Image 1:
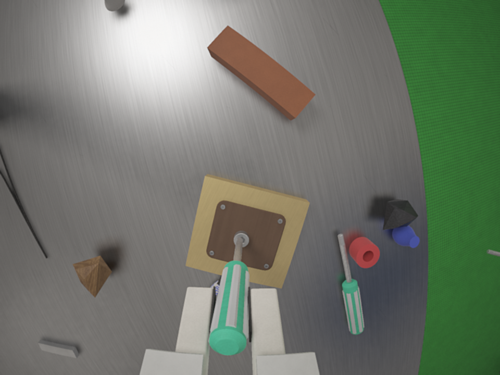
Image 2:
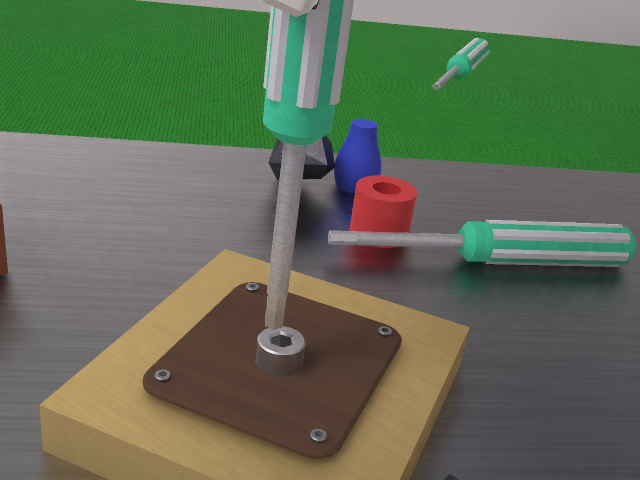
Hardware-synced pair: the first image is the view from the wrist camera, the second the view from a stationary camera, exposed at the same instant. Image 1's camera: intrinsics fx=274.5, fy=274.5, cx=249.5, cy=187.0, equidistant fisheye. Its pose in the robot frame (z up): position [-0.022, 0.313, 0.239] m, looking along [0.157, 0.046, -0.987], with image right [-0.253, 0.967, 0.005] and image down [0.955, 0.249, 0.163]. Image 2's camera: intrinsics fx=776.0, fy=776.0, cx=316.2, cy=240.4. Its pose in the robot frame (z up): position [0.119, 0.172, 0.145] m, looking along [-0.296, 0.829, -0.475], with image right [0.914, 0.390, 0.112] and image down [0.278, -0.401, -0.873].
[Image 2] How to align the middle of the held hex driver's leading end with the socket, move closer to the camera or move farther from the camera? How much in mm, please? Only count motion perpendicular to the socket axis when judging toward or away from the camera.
farther, 0.9 mm
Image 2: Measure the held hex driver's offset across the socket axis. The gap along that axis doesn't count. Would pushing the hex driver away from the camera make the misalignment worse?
No
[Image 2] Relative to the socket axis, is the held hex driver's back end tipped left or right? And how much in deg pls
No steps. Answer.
right, 0.7 deg
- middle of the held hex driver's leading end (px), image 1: [239, 240]
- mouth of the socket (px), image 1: [241, 240]
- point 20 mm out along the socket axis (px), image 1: [240, 249]
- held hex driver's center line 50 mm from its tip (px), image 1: [236, 267]
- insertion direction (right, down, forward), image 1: [0.00, -0.16, 0.99]
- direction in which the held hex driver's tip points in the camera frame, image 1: [0.01, -0.18, 0.98]
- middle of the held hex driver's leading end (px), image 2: [273, 324]
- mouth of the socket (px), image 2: [281, 339]
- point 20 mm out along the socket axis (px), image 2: [289, 274]
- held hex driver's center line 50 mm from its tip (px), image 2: [294, 145]
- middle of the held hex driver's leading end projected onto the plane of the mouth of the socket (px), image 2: [272, 340]
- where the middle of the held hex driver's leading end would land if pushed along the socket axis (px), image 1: [239, 237]
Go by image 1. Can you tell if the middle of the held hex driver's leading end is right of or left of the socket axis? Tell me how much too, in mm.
left, 1.4 mm
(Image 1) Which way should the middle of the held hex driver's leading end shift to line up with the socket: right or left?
right
